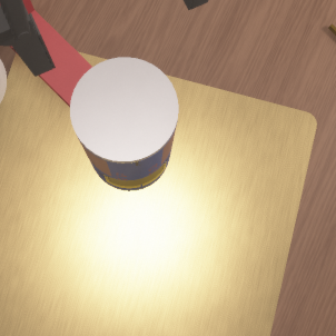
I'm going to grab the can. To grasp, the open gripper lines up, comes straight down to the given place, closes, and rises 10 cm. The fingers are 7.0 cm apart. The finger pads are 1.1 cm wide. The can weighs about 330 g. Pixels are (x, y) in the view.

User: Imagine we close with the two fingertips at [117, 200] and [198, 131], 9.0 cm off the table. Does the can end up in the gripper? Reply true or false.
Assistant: false
